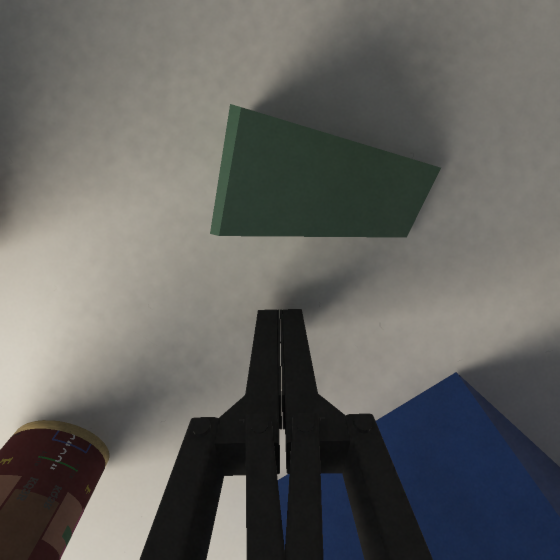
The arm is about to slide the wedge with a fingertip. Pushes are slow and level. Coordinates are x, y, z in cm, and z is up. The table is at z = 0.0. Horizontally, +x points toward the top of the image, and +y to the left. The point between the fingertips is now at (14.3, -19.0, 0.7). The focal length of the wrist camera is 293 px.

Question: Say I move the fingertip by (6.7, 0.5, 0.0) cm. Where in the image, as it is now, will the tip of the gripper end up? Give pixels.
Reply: (264, 153)

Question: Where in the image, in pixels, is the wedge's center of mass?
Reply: (313, 179)

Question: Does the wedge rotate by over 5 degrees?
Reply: Yes

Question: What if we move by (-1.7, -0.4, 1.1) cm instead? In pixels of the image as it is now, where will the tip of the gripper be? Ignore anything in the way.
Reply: (289, 376)
